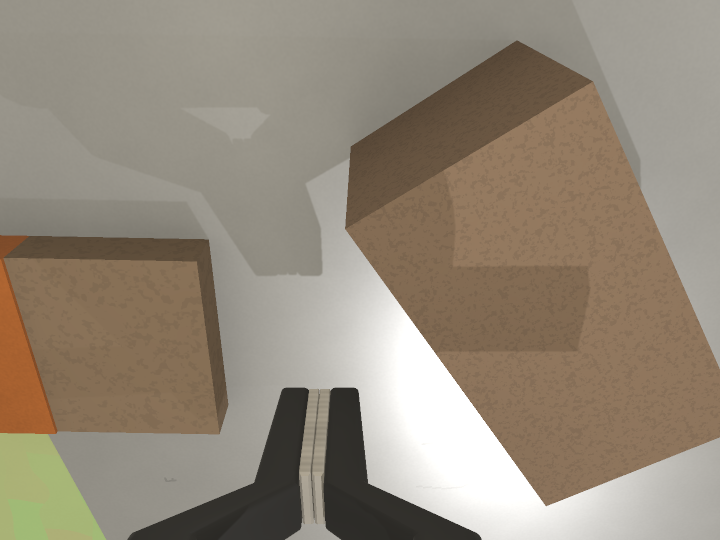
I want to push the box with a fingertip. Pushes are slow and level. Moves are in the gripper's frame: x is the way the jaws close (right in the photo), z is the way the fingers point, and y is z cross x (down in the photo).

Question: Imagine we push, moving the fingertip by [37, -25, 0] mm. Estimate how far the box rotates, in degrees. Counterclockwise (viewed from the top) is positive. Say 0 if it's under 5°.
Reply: 0
